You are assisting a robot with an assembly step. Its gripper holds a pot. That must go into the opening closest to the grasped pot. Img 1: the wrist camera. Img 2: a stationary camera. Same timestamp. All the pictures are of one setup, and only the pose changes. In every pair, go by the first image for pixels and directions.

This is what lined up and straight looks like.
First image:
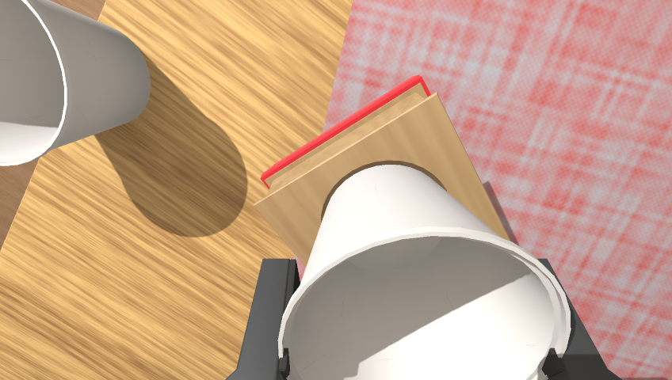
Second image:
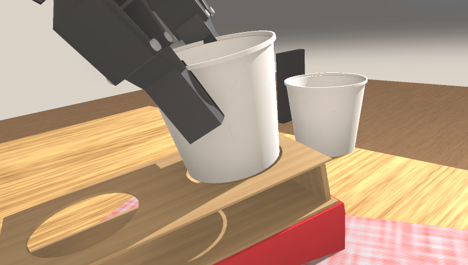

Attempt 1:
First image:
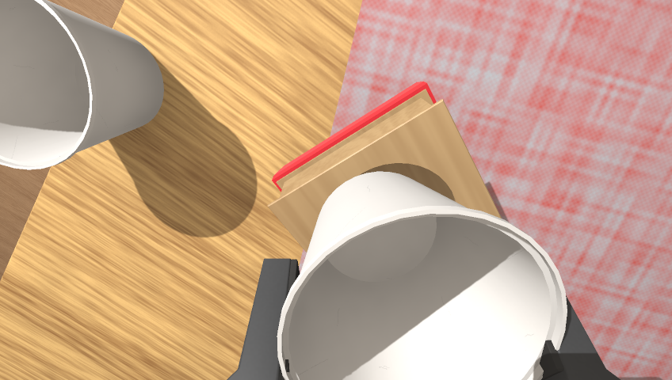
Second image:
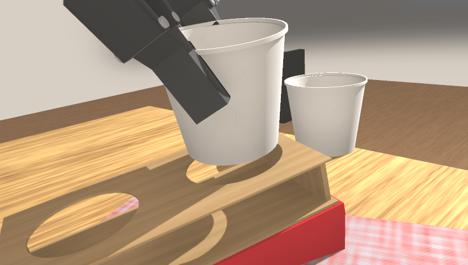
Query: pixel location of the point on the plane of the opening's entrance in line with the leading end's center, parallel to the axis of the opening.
[375, 222]

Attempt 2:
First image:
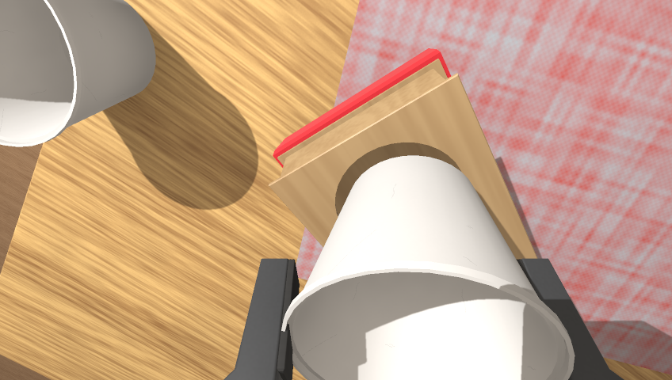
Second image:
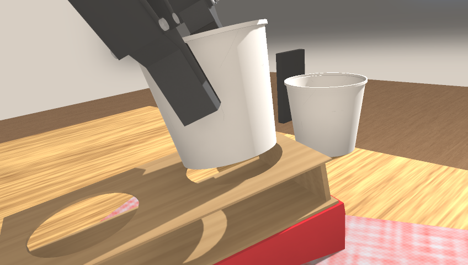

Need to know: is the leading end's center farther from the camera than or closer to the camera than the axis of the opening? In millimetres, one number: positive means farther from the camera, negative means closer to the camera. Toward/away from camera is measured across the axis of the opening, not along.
+1.2

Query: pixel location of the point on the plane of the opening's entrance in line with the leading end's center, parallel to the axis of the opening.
[407, 202]

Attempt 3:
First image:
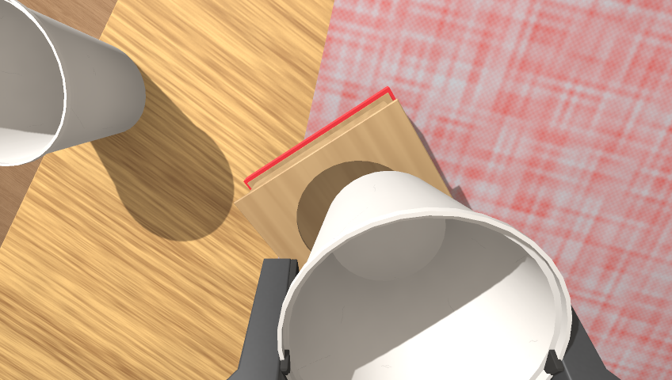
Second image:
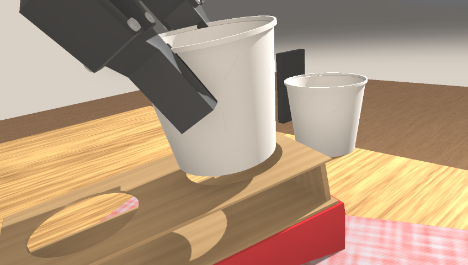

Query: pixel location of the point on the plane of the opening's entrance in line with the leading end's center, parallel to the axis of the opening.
[382, 218]

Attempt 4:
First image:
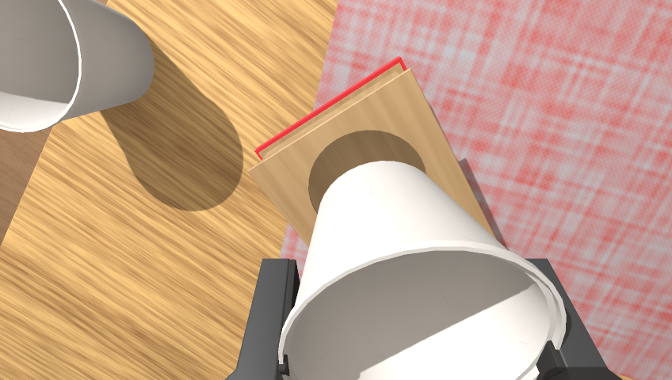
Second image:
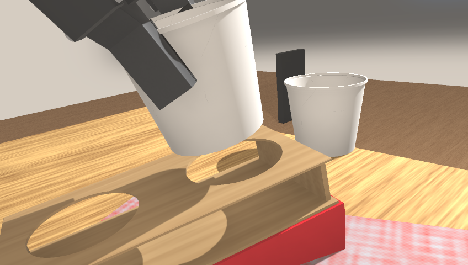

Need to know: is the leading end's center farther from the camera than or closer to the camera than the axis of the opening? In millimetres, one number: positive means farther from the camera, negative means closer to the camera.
+5.0

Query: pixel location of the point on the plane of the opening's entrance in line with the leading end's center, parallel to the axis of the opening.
[375, 196]
